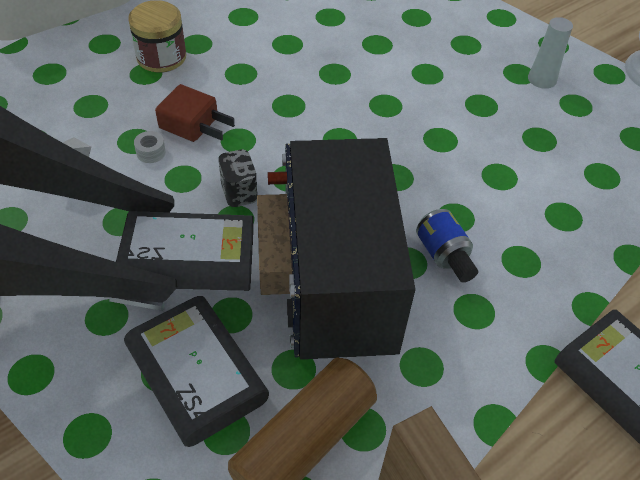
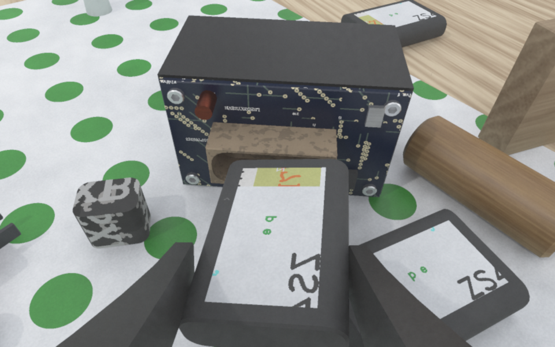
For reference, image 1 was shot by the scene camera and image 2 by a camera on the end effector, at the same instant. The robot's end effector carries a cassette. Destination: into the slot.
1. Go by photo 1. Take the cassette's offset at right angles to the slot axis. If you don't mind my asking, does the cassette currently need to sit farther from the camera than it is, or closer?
farther
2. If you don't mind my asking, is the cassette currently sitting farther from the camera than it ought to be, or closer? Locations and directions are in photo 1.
closer
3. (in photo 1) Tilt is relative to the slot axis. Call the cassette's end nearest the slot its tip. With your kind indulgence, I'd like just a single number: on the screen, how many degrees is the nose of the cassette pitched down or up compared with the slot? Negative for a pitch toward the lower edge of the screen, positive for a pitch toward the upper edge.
-4°
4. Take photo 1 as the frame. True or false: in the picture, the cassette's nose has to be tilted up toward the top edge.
True
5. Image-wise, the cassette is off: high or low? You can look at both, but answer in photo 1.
Low
